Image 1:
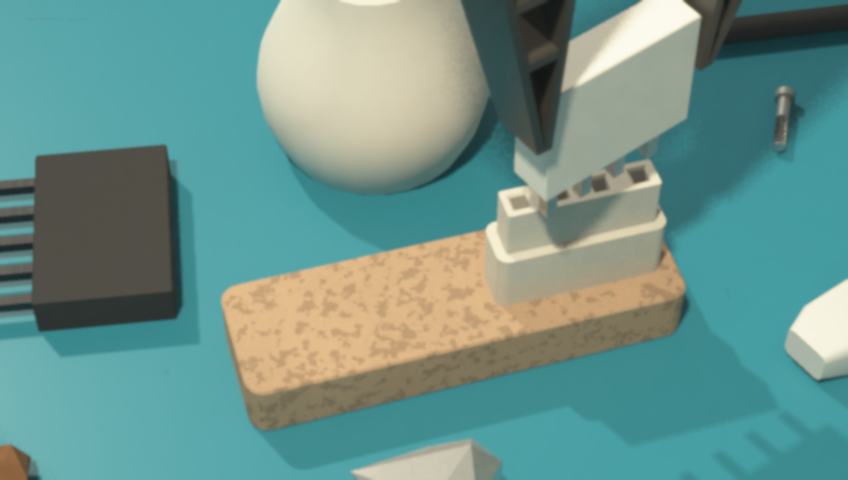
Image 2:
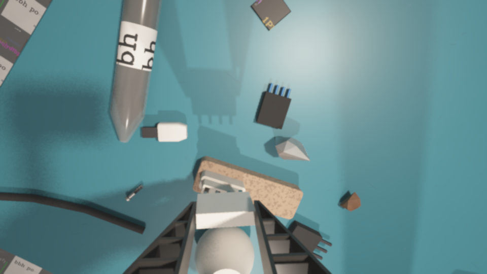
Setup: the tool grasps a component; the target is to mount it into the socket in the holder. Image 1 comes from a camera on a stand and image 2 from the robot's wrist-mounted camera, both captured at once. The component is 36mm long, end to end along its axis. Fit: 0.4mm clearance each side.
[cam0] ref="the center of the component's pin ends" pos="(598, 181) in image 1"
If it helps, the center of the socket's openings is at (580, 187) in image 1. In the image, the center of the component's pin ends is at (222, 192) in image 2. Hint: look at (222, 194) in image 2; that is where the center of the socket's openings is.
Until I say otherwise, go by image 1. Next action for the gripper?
Roll the component 20 degrees clockwise, as seen from its rear end. Shift the component 3.2 mm to the left and 3.1 mm further from the camera. Then push it straight in.
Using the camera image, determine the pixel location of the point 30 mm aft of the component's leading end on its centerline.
(608, 66)
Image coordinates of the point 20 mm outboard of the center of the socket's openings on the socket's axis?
(588, 112)
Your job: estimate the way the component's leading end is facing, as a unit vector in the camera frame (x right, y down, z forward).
[0.02, 0.63, 0.78]
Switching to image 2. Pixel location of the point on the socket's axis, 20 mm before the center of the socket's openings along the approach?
(223, 208)
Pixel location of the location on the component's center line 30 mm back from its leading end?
(225, 214)
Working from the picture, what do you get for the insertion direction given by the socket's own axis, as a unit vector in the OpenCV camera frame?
[-0.10, -0.23, 0.97]
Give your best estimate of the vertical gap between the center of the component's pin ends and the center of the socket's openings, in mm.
5.6 mm
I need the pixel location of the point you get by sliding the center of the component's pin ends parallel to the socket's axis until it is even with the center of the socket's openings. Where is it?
(222, 188)
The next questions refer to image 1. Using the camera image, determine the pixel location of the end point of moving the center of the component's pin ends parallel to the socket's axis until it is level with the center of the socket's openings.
(595, 201)
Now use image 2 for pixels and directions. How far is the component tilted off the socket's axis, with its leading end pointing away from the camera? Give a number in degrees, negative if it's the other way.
1
